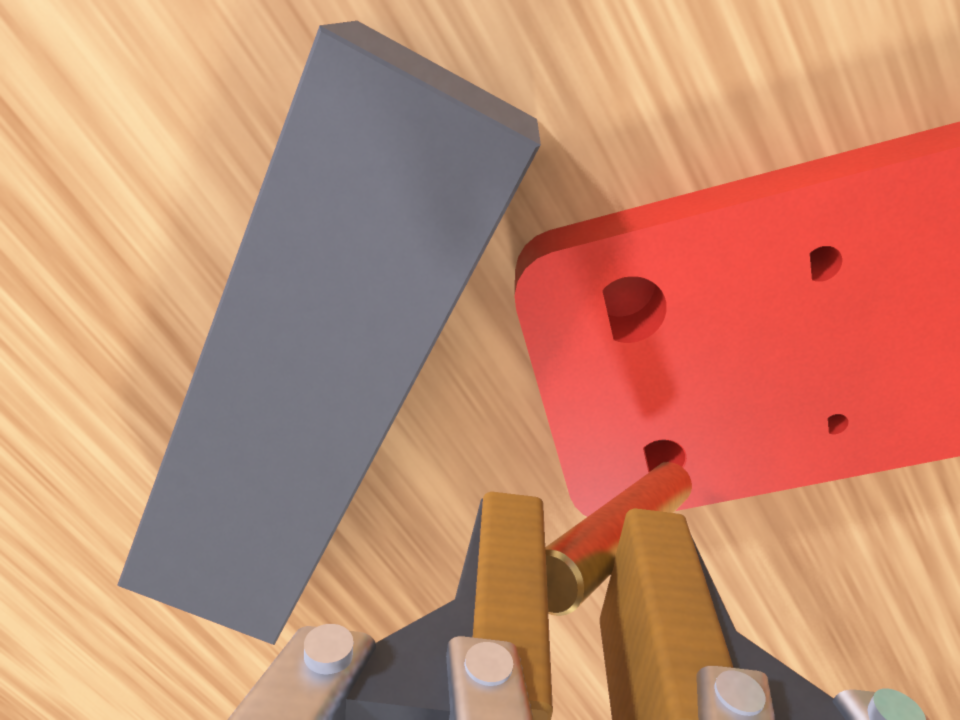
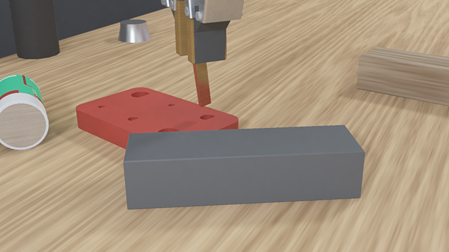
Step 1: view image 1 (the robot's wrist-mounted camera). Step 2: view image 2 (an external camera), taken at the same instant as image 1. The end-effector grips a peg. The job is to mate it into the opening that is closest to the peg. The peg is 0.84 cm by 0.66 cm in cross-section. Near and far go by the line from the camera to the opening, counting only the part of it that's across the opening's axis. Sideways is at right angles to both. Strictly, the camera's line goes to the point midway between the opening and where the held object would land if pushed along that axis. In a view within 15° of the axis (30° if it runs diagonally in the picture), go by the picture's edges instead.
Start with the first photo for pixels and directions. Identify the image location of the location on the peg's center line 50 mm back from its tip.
(571, 566)

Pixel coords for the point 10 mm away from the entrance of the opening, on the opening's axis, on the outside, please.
(670, 489)

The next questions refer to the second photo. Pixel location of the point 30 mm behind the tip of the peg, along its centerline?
(201, 73)

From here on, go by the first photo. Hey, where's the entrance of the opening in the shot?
(661, 459)

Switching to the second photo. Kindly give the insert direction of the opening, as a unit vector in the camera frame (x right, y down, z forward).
[0.01, 0.92, 0.38]

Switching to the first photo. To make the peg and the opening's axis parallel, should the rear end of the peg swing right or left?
Right

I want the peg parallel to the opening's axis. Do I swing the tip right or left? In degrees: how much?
Left, 18°

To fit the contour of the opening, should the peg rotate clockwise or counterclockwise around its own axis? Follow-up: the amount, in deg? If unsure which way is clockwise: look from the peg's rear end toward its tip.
Counterclockwise, 22°

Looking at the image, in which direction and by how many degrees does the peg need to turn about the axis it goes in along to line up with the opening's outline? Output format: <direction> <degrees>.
counterclockwise 22

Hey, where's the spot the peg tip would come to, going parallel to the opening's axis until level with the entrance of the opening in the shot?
(661, 453)

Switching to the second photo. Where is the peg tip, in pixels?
(204, 103)

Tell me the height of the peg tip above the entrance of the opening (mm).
10.1 mm

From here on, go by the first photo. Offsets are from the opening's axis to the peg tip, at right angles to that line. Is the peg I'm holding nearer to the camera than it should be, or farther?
It's nearer than it should be.

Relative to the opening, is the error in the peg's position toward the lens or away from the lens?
Toward the lens

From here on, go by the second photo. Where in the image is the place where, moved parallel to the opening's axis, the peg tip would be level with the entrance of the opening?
(205, 117)

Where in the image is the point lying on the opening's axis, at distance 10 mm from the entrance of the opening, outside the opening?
(206, 102)

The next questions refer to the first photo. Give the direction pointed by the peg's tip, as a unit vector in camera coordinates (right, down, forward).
[0.49, -0.08, 0.87]

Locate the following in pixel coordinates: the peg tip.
(670, 483)

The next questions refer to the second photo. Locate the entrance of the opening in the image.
(207, 116)

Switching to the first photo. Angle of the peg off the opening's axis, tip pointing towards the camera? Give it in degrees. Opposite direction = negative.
-29

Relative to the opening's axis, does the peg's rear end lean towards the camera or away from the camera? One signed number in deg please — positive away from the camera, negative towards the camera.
-29

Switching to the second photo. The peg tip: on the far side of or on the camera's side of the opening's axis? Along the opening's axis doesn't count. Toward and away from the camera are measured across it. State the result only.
Camera's side

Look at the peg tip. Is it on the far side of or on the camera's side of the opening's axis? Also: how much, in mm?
Camera's side, 1.0 mm
